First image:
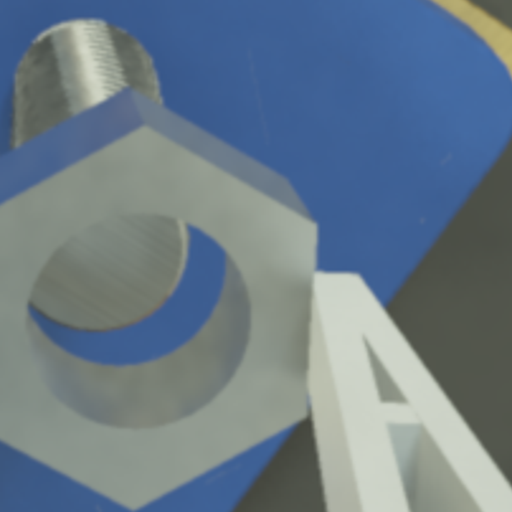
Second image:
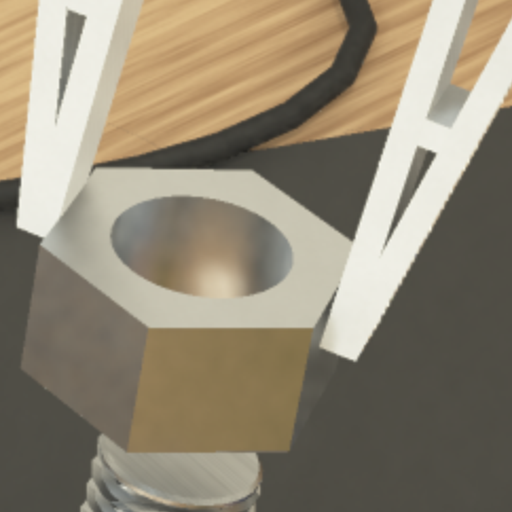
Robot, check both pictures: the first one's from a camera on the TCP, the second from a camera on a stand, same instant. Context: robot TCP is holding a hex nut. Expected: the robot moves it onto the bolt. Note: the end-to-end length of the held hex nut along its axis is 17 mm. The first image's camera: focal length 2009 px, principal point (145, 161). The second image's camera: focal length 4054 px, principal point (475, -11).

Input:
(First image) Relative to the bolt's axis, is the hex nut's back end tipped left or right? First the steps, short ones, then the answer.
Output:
Leading end at (122, 267)
10 mm back along its center line: (132, 298)
If it were straight, that would be at (126, 304)
The difference has a component of 6.0 px right
At about 10.57 px/mm, that's 6.0 / 10.57 = 0.6 mm
Its back end leans asin(0.6 / 10) = 3° that way, so its leading end points left
Answer: right
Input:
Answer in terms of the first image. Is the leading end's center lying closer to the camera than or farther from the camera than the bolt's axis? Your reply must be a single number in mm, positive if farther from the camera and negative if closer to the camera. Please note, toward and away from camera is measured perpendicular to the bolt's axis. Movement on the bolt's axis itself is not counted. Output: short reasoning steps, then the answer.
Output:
The first image: leading end at (122, 267), bolt at (96, 249)
The second image: leading end at (179, 370), bolt at (182, 452)
Let g be the gap along the axis, d the offset away from the first image's camera, and s the offset to the right in the first image
s ≈ 2.5 mm
In the first image it looks 2.0 mm out along the axis: 0.34 g + 0.94 d - 0.02 s = 2.0
In the second image it looks 8.9 mm out along the axis: 0.84 g + 0.54 d + 0.04 s = 8.9
Solving: g = 11.8 mm, d = -2.1 mm
Answer: -2.1
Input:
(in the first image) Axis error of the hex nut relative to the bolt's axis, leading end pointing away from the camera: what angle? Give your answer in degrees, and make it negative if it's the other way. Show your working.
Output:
If it were straight, the hex nut would be seen about 21° from end-on
It's seen about 18° from end-on
Its back end leans 21 - 18 = 3° closer to the camera, so its leading end points farther from the camera
Answer: 3
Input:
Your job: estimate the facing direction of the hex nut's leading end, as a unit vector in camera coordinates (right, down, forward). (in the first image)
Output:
[-0.10, -0.25, 0.96]
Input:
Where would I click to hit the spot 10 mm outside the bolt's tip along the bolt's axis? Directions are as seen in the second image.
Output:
(201, 381)
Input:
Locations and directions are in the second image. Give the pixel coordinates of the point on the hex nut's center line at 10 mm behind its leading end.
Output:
(192, 297)
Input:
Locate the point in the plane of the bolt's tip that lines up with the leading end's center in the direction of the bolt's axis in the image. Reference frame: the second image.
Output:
(158, 456)
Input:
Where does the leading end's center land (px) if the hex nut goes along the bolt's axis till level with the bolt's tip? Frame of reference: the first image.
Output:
(118, 227)
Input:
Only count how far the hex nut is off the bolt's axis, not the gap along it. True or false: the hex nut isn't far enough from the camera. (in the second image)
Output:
True
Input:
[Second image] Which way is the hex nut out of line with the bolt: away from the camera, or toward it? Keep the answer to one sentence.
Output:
It is out of line toward the camera.
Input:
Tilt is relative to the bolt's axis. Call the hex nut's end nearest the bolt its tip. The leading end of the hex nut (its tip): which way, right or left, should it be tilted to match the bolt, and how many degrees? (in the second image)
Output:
Left, 3°
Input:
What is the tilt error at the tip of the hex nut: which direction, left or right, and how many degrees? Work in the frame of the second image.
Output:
Right, 3°
